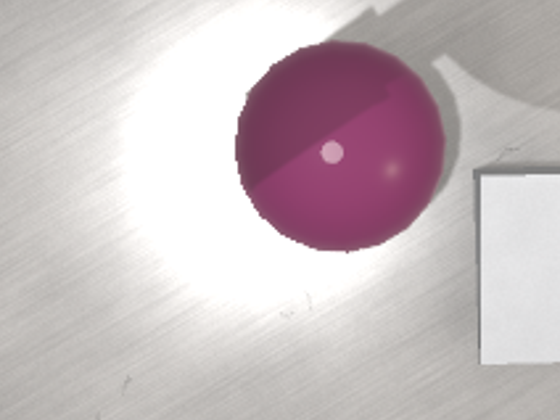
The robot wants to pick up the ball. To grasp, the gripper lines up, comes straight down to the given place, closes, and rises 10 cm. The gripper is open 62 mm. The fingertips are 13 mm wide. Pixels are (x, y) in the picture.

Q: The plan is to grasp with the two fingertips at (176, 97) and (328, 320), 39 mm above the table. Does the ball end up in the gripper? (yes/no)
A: no
